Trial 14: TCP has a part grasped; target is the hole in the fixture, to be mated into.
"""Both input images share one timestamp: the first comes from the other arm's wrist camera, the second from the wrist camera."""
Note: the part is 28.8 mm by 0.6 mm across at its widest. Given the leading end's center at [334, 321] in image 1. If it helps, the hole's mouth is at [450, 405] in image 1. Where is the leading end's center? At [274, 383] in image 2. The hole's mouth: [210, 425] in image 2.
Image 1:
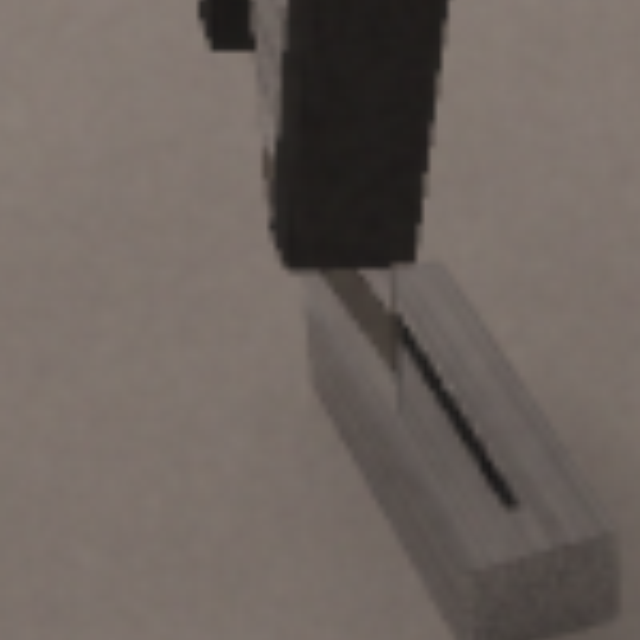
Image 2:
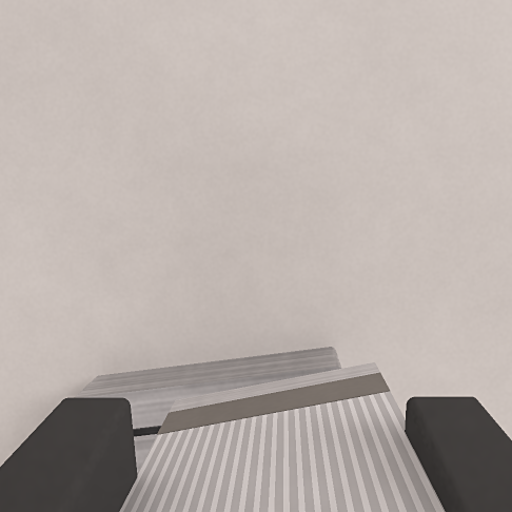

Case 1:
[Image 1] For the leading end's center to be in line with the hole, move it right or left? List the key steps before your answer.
Leading end at [334, 321], hole at [450, 405]
Gap along the axis ≈ 3.5 mm
Pushed straight in, it lands at [336, 354]
Its miss has a component of 110.4 px left
Scale that way ≈ 11.76 px/mm
Offset = 110.4 / 11.76 = 9.4 mm
So: right

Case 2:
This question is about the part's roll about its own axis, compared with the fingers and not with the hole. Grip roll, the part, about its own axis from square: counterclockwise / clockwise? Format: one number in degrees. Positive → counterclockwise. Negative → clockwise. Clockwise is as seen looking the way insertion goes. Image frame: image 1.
+11

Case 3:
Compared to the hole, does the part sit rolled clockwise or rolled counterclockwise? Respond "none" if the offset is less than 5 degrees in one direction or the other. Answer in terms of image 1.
none

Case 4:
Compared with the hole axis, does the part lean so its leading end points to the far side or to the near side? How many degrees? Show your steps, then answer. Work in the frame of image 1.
If it were straight, the part would be seen about 54° from end-on
It's seen about 54° from end-on
Its tail end leans 54 - 54 = 0°
So: 0 degrees

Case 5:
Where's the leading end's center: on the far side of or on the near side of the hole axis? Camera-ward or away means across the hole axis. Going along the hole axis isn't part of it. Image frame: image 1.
far side

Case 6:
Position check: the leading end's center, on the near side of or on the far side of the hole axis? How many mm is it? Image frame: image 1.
far side, 8.3 mm
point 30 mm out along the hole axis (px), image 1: [433, 100]
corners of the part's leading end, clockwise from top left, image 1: [272, 242], [278, 240], [401, 407], [394, 409]
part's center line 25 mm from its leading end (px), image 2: [268, 487]
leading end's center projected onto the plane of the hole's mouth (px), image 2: [275, 374]

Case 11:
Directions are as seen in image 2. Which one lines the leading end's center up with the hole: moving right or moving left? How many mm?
left, 7.9 mm

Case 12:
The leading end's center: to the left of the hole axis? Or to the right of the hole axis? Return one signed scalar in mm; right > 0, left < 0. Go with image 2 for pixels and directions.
+7.9
